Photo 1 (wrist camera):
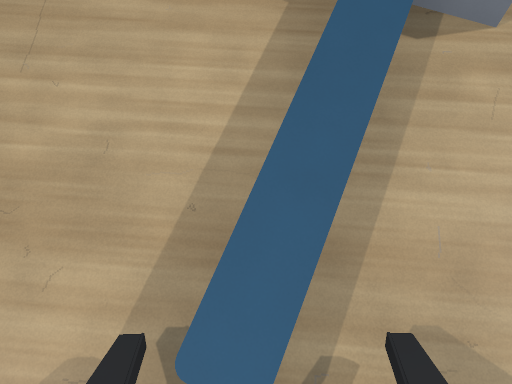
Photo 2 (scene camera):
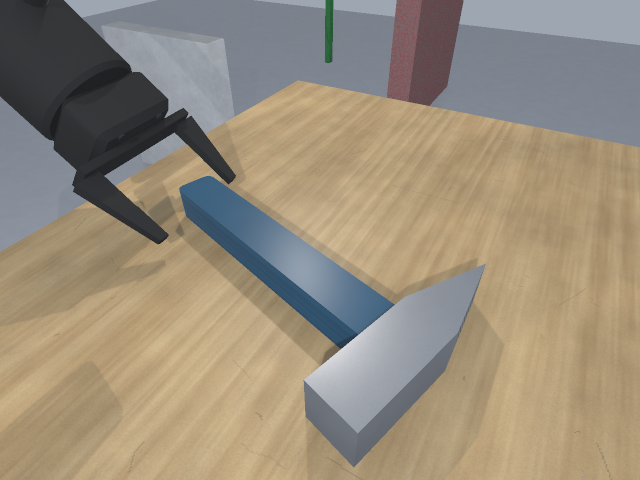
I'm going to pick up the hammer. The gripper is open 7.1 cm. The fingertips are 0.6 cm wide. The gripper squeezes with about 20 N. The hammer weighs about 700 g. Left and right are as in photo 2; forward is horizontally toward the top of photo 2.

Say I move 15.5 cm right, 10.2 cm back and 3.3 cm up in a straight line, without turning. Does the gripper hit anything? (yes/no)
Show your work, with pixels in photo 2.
Path of the gripper's tip: [201, 207] to [476, 276]
Height above the table: 1.2 cm to 4.6 cm
Nothing is in the way.
Answer: no
